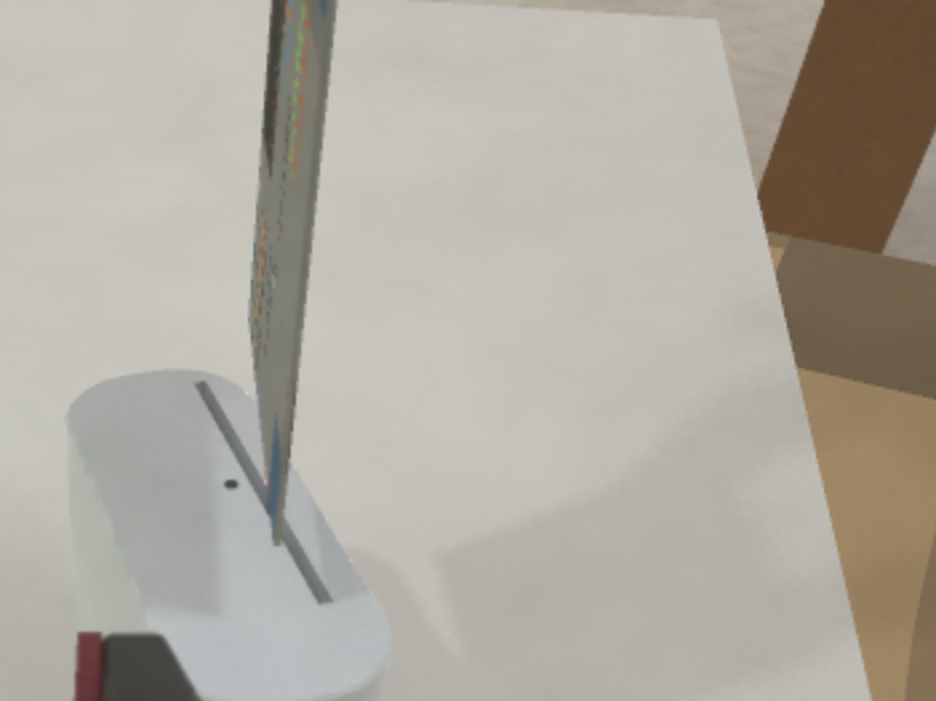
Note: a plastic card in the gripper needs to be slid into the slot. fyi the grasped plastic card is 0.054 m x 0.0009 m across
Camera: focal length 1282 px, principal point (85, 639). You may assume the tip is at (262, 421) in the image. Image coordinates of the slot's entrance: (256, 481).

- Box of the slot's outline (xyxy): [193, 381, 332, 603]
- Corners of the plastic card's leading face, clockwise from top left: (248, 325), (254, 325), (279, 540), (272, 540)
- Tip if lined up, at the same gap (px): (262, 408)
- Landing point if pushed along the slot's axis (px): (256, 495)
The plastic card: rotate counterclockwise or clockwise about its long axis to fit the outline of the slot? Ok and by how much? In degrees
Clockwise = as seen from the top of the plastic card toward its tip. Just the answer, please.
Counterclockwise, 16°
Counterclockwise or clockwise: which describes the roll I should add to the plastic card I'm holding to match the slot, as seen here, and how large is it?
Counterclockwise, 16°.
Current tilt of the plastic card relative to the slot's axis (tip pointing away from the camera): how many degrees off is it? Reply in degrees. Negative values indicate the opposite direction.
0
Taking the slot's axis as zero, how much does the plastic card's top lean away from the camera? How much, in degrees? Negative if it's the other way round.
0
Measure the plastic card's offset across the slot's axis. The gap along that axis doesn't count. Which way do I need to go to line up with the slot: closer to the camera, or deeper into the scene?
Deeper into the scene.
